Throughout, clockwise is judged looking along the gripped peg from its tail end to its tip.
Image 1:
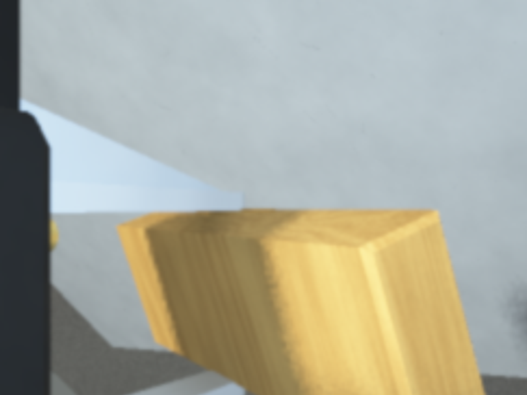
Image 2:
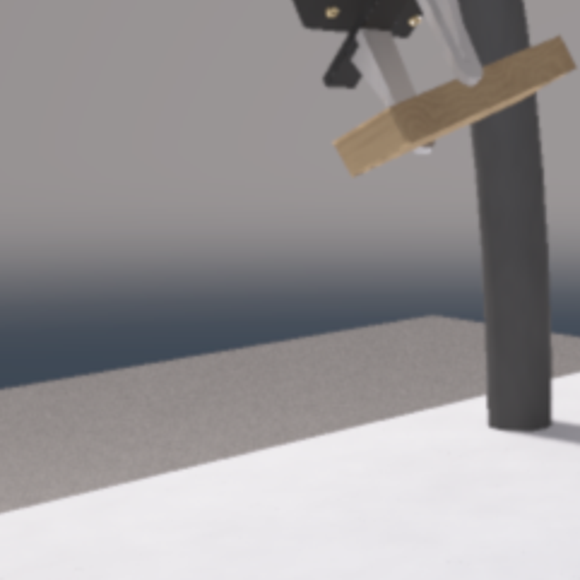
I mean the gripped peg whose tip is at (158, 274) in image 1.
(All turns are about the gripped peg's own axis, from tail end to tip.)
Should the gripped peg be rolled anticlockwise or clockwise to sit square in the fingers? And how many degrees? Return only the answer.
19.2 deg clockwise
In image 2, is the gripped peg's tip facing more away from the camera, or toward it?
Toward
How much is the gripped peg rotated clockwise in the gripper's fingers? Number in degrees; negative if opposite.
-19.2
